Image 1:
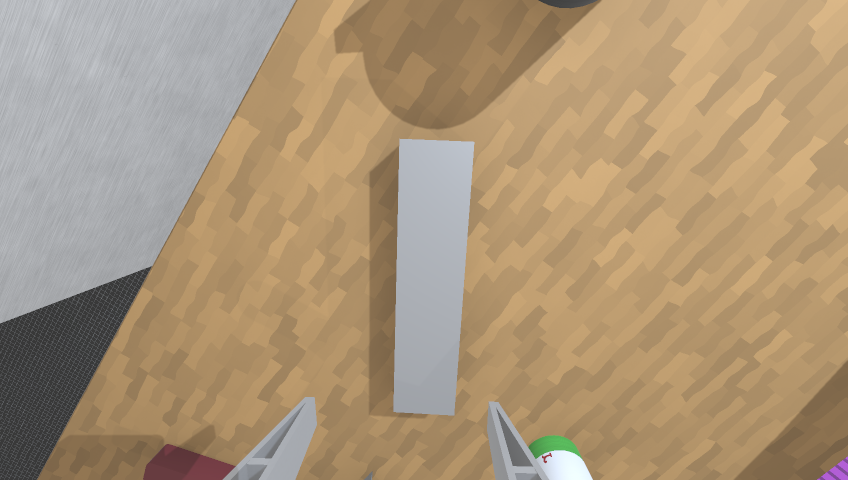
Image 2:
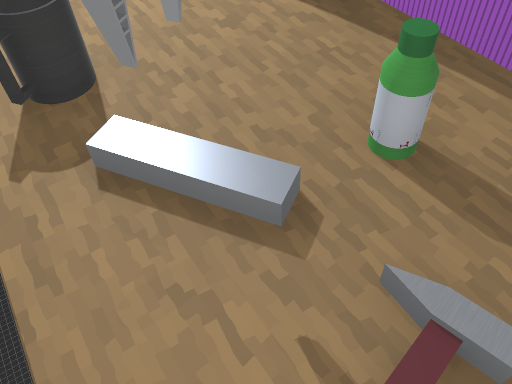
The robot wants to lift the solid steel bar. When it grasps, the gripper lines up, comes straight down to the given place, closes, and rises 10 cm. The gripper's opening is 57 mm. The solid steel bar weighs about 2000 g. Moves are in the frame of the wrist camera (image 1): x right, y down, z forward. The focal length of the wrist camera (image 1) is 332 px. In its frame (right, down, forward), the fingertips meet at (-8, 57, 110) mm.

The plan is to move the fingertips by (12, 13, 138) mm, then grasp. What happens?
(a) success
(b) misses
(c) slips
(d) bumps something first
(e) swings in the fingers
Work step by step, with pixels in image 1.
Open fingertips: (391, 334) and (467, 335)
Their height above the table: 13 mm
Way in: clear.
The fingers overlap it by 16 mm from their tips.
Width at the pads: 45 mm
Once gripped, the pads press on it head-on.
Weight: about 2000 g
Center of mass: (429, 283), 42 mm horizontally from the middle of where it's gripped
That's more twist than the pads can resist.
Answer: e
